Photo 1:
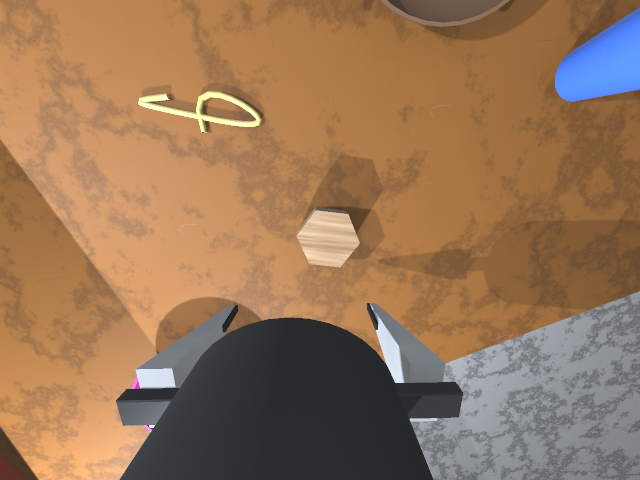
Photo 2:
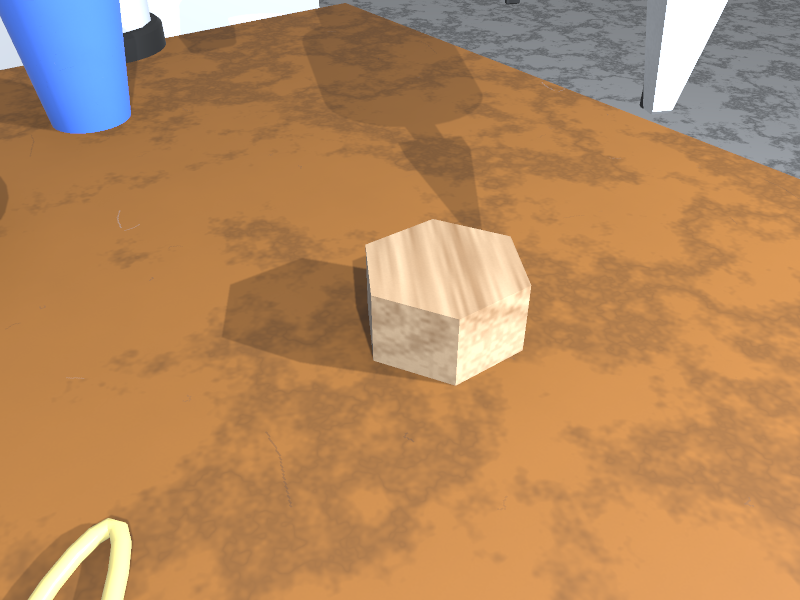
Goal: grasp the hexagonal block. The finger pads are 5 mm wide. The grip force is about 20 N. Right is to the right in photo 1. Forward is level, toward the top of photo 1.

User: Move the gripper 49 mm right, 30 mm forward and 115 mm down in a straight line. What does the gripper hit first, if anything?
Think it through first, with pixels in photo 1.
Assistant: Path of the gripper's tip: (302, 306) to (349, 231)
Height above the table: 118 mm to 4 mm
After 99 mm, a finger hits the hexagonal block at (299, 241).
Answer: The hexagonal block
